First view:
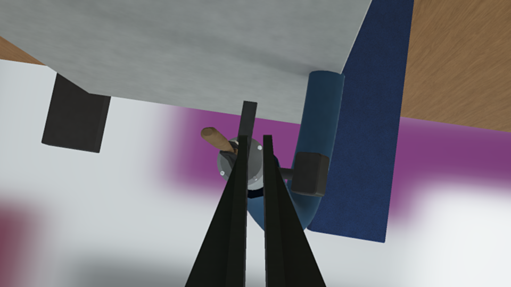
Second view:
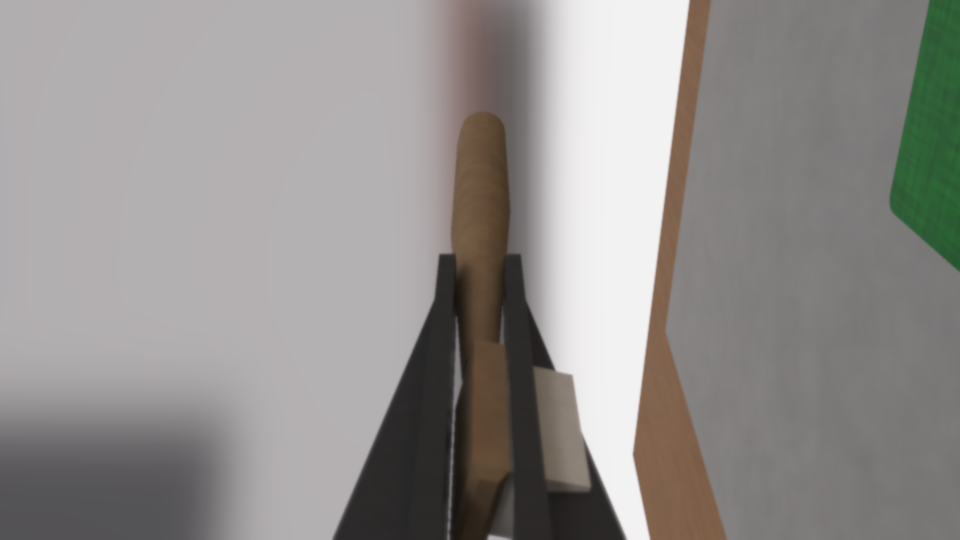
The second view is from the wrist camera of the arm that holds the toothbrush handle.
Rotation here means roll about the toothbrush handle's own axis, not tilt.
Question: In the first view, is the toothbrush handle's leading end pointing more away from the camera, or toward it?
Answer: toward

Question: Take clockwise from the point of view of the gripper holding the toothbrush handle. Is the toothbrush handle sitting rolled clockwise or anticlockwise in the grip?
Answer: clockwise

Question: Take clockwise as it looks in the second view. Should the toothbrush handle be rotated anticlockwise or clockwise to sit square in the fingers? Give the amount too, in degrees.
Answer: 13 deg anticlockwise
